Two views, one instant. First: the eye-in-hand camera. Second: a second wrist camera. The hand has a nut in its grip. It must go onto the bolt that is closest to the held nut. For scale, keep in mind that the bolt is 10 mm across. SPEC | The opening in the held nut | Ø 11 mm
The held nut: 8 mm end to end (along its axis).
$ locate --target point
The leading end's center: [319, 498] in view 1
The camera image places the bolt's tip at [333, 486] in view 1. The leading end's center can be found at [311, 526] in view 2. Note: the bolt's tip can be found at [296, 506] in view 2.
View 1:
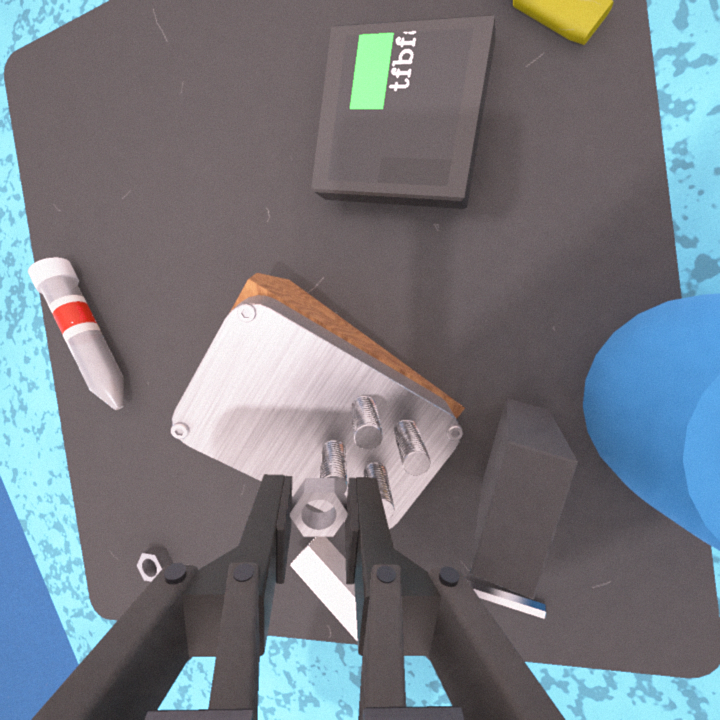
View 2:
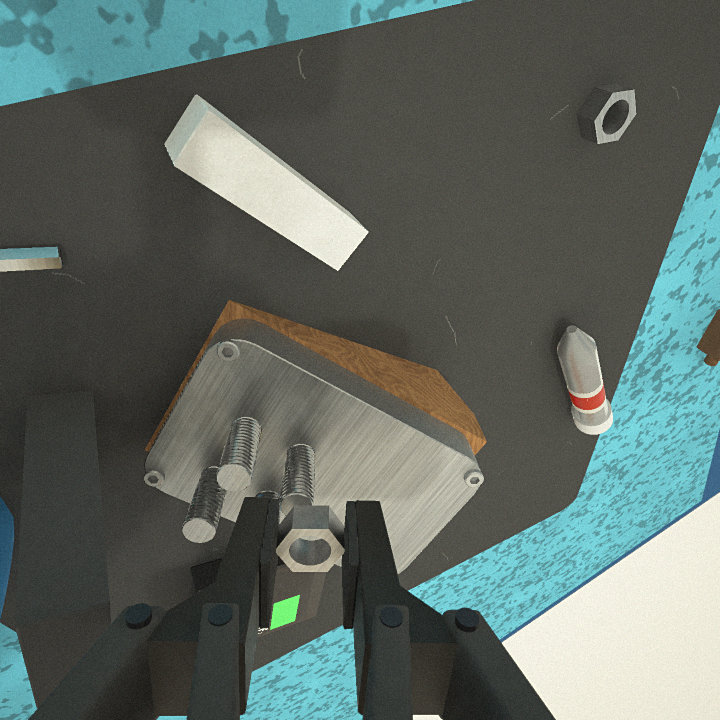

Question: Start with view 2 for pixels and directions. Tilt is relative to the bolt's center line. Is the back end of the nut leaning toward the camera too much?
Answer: No
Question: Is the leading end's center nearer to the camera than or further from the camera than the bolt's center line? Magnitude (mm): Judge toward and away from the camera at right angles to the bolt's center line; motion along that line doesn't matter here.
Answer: Further, 0.3 mm
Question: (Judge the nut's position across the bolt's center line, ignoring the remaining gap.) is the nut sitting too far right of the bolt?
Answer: yes
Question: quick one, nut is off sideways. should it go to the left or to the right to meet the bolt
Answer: to the left
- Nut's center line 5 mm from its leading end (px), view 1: [319, 508]
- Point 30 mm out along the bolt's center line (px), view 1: [333, 551]
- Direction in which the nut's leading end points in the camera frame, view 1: [-0.06, -0.29, 0.96]
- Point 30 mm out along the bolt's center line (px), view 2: [288, 596]
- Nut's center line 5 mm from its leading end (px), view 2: [310, 540]
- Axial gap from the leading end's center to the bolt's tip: 7.1 mm
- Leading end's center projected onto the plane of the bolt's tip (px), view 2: [312, 508]
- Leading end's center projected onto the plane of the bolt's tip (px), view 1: [320, 485]
